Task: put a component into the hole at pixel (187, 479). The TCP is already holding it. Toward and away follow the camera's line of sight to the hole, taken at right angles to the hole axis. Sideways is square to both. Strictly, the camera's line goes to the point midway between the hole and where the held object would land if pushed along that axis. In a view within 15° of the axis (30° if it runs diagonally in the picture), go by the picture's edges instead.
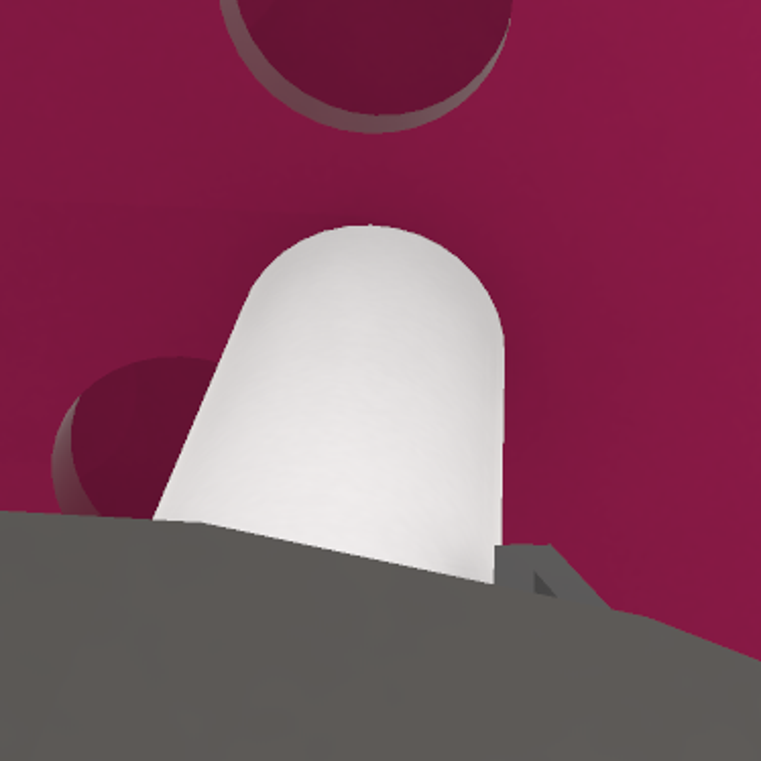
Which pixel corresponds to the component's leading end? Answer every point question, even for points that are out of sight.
[371, 352]
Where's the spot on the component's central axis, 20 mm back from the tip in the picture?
[347, 468]
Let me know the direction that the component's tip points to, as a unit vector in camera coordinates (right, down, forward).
[-0.10, -0.39, 0.92]
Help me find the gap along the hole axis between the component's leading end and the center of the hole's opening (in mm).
2.2
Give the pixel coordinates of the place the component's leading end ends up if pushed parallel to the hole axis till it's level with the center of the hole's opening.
[375, 342]
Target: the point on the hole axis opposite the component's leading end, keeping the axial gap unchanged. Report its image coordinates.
[181, 492]
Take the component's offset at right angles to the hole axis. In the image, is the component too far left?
No
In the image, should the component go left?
Yes
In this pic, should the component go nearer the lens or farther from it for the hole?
Farther
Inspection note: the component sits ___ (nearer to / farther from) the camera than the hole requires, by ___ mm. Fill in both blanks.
Nearer to, 15.6 mm
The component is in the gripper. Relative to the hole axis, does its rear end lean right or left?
right
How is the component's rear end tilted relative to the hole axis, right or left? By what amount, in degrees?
2° right
